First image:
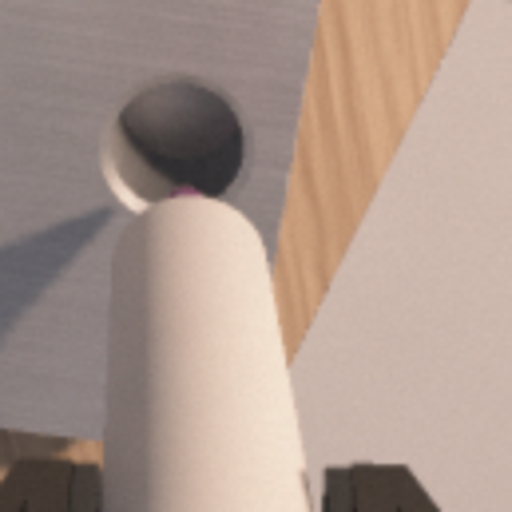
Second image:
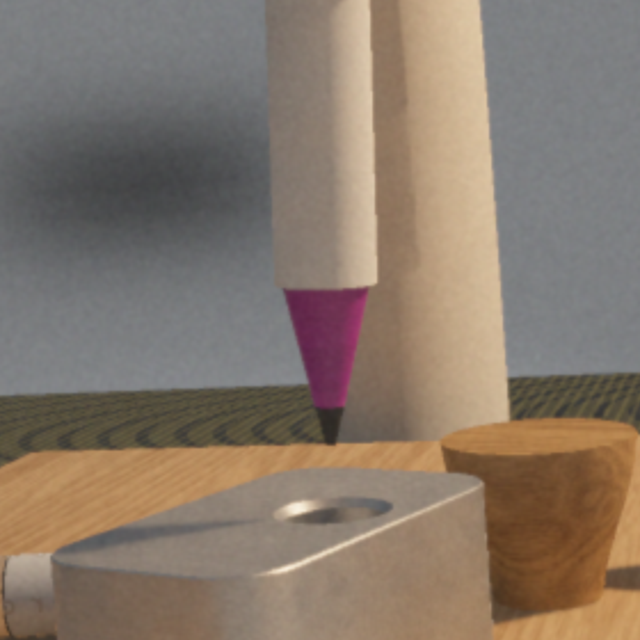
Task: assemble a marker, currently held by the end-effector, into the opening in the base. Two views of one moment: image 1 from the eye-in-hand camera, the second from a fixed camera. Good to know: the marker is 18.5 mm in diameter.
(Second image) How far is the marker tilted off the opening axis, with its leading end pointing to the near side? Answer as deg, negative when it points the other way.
-1
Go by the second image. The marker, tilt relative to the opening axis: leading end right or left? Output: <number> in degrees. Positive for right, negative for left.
-2
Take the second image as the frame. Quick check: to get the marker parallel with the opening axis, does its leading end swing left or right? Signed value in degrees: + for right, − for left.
2
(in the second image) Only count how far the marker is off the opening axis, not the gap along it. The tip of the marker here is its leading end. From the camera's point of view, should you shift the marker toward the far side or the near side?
The far side
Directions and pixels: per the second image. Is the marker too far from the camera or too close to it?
Too close to the camera, by 2 mm.
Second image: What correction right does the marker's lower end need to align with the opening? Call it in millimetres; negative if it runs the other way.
0
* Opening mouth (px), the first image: (177, 150)
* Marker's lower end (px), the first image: (183, 189)
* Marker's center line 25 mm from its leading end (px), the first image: (188, 256)
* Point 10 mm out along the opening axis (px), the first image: (175, 172)
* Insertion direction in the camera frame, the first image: [0.01, -0.43, 0.90]
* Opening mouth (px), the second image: (333, 510)
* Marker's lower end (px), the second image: (330, 445)
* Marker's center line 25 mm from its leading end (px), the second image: (326, 308)
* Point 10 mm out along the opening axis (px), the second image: (329, 456)
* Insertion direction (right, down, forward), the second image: [0.07, 0.99, 0.08]
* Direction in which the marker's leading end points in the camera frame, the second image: [0.03, 0.99, 0.10]
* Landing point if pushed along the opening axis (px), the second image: (335, 512)
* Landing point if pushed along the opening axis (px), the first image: (185, 161)
